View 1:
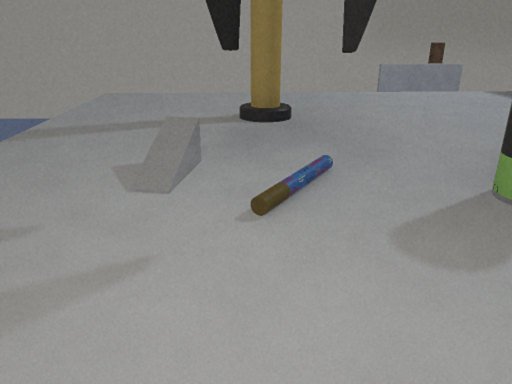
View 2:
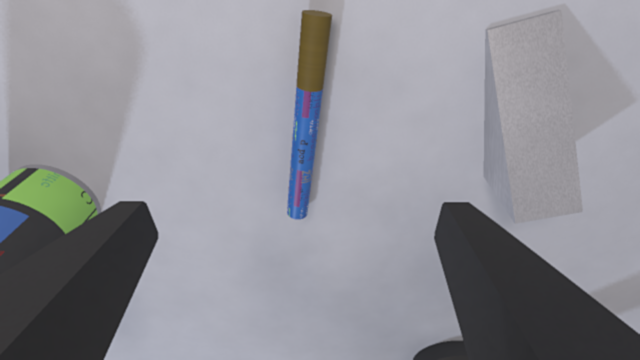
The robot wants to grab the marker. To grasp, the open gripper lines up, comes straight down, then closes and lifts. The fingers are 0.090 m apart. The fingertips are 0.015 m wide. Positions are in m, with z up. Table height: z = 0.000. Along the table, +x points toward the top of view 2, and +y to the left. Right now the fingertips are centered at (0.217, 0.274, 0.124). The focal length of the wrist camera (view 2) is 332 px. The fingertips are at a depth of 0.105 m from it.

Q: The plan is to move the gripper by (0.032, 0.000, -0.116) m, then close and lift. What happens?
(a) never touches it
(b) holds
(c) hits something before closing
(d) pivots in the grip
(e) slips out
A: b
